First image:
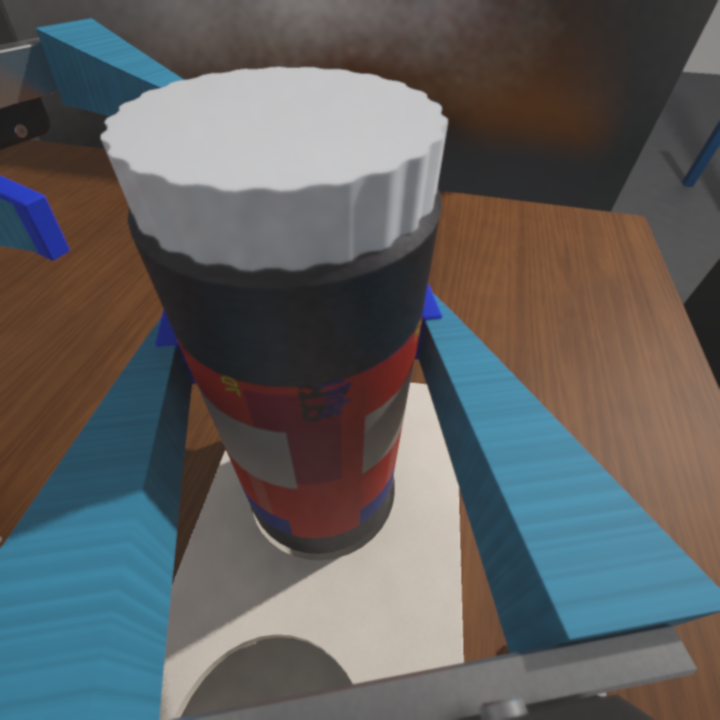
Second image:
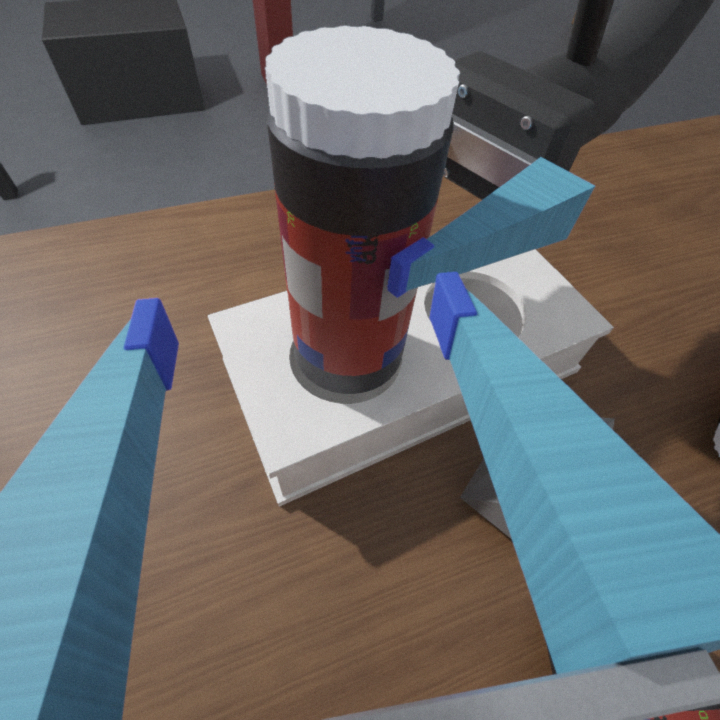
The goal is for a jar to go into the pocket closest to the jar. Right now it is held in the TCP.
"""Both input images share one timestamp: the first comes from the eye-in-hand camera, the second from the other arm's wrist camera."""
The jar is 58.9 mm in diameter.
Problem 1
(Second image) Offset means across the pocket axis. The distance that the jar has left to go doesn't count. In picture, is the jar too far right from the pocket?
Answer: Yes

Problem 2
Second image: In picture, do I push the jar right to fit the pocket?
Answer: No
